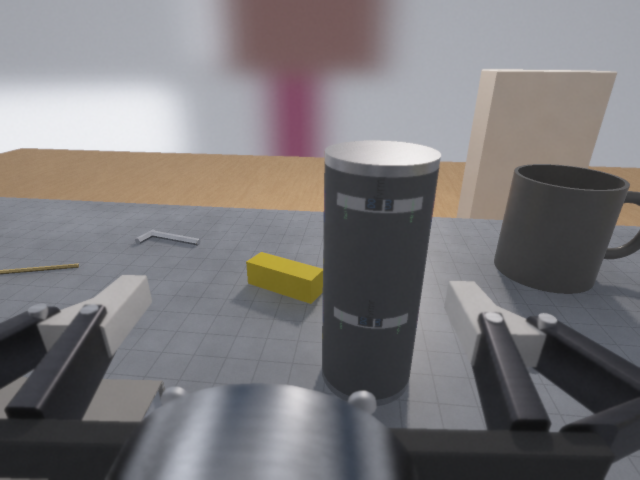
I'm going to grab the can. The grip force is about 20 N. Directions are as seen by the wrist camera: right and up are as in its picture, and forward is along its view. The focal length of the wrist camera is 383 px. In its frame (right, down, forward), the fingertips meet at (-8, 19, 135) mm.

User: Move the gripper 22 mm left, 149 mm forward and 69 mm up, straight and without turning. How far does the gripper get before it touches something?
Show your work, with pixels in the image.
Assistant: Path of the gripper's tip: (297, 292) to (279, 171)
Height above the table: 97 mm to 97 mm
After 42 mm, a finger hits the can at (405, 254).
Answer: About 42 mm

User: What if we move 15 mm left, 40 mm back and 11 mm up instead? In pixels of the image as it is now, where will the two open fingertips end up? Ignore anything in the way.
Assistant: (20, 264) and (440, 272)

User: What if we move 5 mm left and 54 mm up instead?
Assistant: (136, 138) and (432, 142)

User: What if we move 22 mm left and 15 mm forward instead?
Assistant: (111, 284) and (377, 289)

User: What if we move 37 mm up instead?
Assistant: (149, 186) and (446, 190)

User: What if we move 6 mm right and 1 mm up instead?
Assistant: (167, 286) and (464, 292)

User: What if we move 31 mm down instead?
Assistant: (149, 376) and (446, 383)

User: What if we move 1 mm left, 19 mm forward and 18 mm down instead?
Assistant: (169, 327) and (428, 333)

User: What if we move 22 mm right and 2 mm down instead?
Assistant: (212, 295) and (509, 300)
